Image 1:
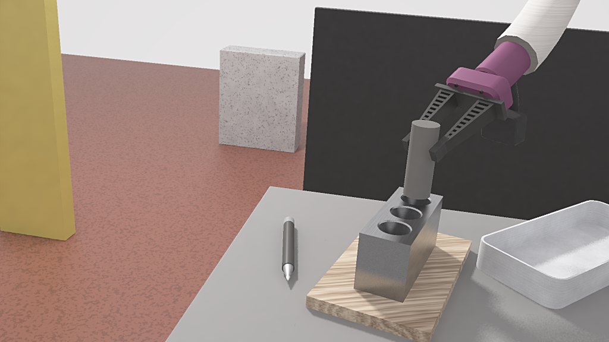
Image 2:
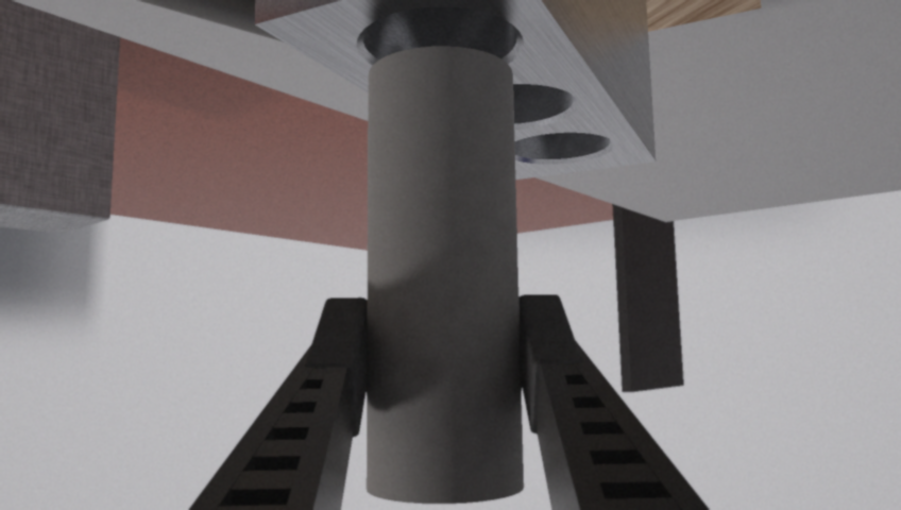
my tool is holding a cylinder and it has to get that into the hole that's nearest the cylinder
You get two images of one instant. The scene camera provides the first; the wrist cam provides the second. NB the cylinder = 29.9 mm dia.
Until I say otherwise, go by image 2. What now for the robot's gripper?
It's lined up and straight, so push it straight in.

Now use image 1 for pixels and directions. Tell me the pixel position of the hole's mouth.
[416, 199]

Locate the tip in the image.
[416, 194]

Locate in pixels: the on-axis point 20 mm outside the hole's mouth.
[418, 182]

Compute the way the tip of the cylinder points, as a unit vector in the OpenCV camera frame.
[-0.06, 0.93, 0.35]

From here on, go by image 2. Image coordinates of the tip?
[440, 77]

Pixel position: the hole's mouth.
[440, 47]

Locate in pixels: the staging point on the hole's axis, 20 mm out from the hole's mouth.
[441, 141]

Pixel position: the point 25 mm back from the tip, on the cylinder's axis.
[441, 195]

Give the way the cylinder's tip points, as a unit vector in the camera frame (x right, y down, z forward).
[-0.01, -0.99, 0.14]

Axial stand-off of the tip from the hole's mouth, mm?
6.2 mm

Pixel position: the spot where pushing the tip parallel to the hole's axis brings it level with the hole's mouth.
[440, 49]

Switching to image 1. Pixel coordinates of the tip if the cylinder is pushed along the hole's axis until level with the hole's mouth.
[415, 199]
